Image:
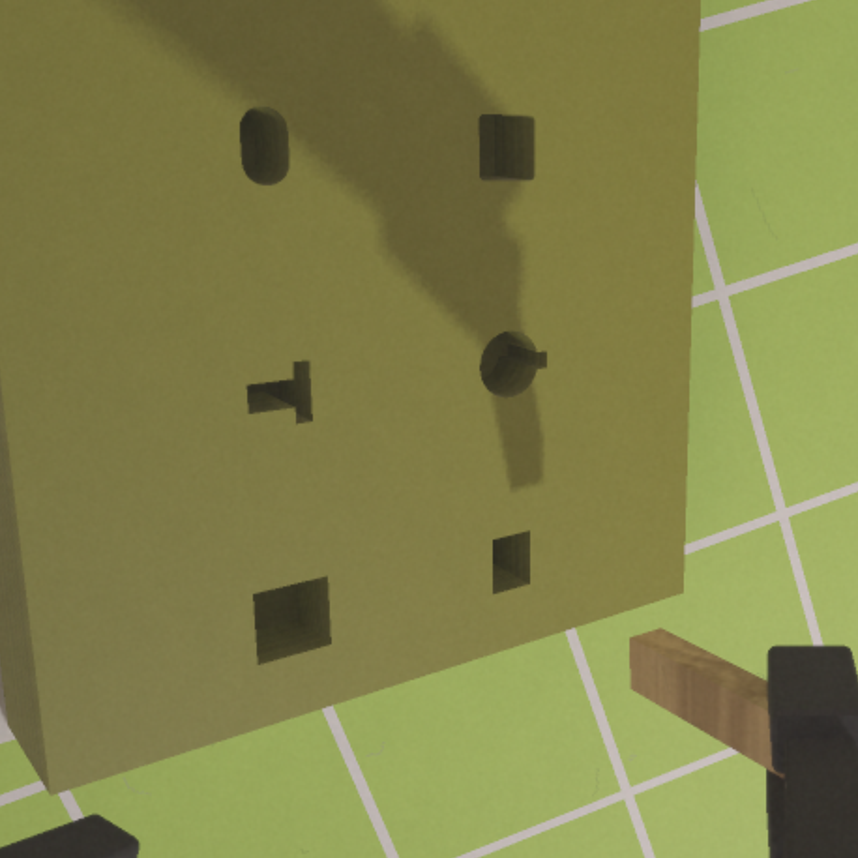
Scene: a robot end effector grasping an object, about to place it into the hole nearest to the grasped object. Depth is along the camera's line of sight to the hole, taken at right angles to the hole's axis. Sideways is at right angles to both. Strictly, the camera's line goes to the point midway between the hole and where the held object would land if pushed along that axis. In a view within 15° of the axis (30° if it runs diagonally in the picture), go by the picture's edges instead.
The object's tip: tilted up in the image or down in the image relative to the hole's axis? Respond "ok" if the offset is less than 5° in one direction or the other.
ok

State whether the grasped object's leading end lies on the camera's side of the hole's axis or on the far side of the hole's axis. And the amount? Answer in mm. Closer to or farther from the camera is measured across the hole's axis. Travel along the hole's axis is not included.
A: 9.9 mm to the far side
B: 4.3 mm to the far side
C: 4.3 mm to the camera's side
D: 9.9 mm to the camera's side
A

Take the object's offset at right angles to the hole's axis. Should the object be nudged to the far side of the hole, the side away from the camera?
No

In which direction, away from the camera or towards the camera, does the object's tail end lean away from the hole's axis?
Towards

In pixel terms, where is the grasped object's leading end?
(645, 658)

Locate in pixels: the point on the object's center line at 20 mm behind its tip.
(739, 708)

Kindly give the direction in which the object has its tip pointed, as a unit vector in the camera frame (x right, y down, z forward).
[-0.64, -0.16, 0.75]

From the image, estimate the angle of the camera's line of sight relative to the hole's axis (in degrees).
38.1°

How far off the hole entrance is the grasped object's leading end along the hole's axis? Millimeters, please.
23.9 mm

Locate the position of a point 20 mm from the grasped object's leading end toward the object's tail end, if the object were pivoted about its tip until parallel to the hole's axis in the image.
(744, 714)

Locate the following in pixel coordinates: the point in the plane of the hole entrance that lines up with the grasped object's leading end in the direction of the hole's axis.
(547, 602)

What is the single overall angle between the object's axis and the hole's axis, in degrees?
4.3°
